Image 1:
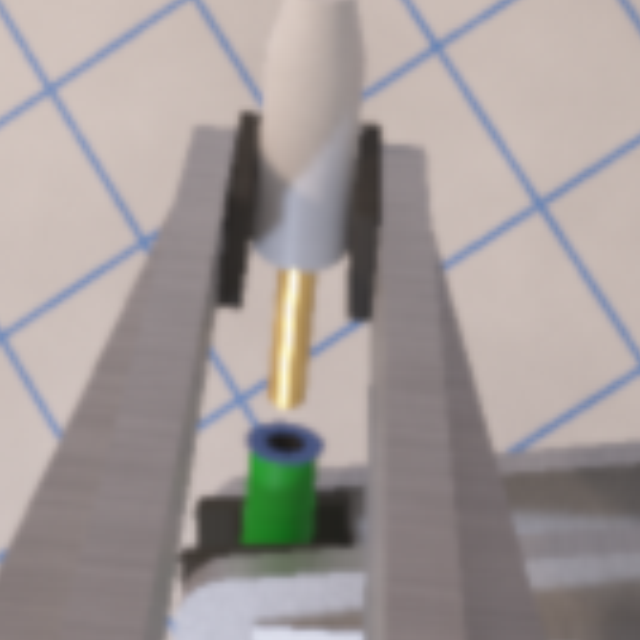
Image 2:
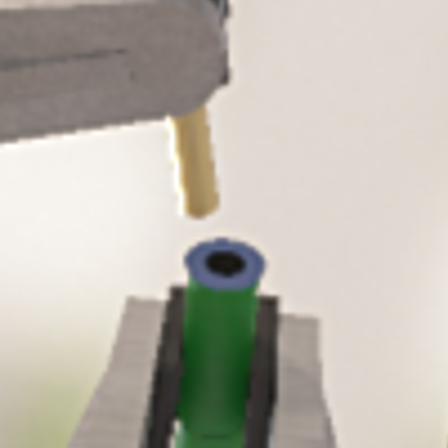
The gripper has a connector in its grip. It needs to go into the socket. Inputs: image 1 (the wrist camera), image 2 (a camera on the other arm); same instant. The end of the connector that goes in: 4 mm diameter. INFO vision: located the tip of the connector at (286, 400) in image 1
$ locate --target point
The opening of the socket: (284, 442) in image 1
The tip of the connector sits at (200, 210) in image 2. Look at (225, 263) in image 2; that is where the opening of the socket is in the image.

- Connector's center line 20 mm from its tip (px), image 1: (301, 225)
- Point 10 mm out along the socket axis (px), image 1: (292, 349)
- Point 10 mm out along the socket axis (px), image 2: (232, 179)
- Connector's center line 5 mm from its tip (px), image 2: (194, 167)
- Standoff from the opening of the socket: 6.0 mm
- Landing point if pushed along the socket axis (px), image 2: (196, 260)
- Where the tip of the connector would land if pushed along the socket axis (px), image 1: (281, 457)

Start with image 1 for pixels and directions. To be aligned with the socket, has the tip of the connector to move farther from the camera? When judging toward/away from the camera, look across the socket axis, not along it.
Yes

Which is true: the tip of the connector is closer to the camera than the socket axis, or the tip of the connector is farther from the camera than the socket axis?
Closer

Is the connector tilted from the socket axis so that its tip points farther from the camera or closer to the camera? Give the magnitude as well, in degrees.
10° farther

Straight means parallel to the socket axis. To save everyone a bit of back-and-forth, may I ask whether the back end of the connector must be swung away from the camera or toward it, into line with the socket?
Away
